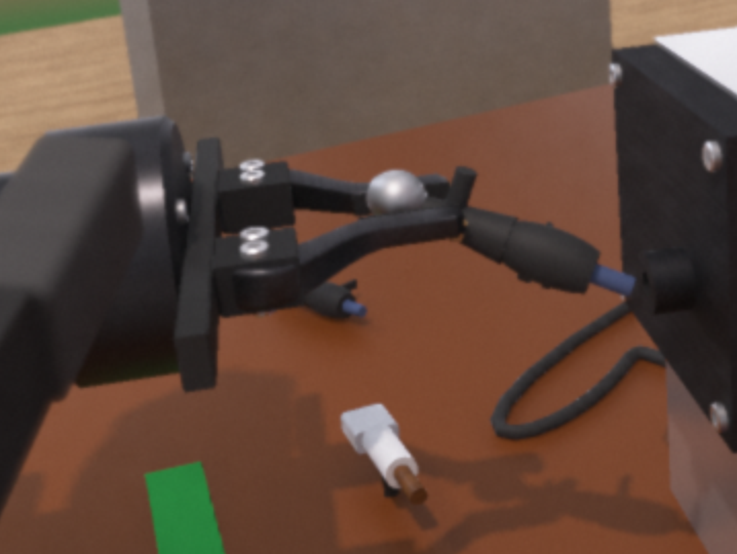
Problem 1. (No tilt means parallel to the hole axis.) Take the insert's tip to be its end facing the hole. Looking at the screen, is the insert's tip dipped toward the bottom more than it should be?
Yes
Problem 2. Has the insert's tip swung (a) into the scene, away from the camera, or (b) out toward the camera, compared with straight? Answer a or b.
b
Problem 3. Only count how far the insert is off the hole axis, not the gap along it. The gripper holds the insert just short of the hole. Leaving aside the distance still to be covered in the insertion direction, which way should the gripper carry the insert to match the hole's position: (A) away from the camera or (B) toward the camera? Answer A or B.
A
